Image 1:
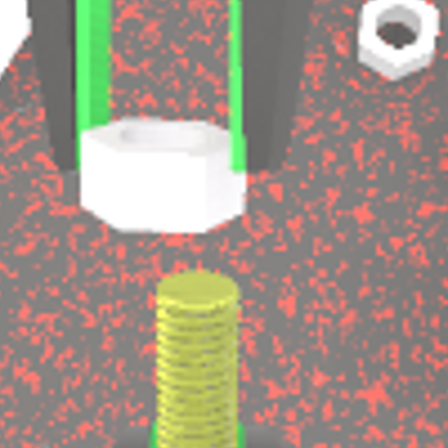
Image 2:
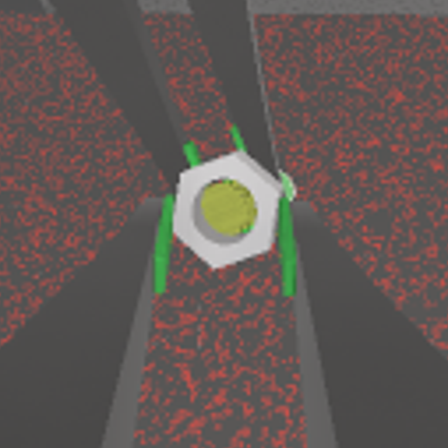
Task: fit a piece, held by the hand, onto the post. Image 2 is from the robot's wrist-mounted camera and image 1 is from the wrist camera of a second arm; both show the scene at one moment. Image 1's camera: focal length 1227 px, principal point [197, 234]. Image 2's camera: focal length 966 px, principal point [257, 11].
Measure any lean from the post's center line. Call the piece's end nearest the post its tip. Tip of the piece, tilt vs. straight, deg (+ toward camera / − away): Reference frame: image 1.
5°
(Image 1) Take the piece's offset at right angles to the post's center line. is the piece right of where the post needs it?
no
